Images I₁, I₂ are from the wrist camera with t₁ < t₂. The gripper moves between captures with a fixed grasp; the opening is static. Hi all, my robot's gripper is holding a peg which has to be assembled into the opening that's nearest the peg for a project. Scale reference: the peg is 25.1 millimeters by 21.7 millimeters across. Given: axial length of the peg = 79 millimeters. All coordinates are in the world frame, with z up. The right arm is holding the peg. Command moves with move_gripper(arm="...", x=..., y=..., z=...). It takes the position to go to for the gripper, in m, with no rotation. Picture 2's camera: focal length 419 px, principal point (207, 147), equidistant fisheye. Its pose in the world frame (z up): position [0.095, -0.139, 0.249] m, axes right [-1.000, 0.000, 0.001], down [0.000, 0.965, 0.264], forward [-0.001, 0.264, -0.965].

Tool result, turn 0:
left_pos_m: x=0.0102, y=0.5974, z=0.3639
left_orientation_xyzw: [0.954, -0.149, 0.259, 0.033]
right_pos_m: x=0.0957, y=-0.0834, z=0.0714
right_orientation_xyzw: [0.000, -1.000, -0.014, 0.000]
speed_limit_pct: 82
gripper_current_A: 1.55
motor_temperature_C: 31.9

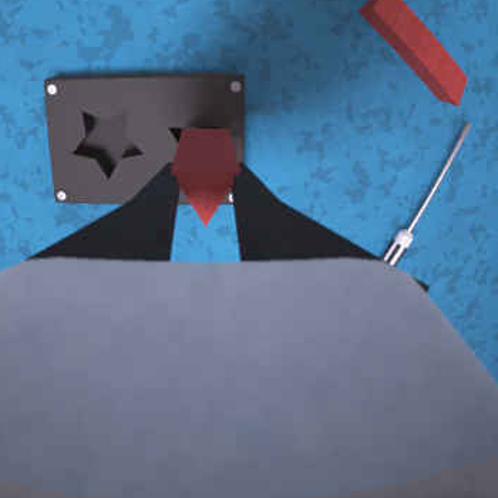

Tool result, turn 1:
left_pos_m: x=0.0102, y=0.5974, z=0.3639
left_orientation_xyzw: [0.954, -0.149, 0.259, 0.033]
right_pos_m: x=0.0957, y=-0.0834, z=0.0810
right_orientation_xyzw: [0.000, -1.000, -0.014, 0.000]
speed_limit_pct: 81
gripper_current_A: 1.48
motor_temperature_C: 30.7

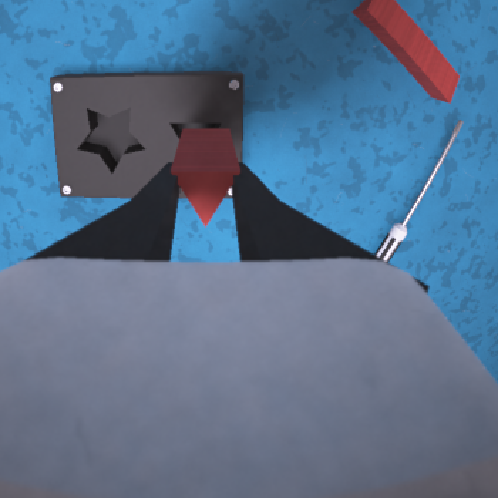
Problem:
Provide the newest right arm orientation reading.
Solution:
[0.000, -1.000, -0.014, 0.000]
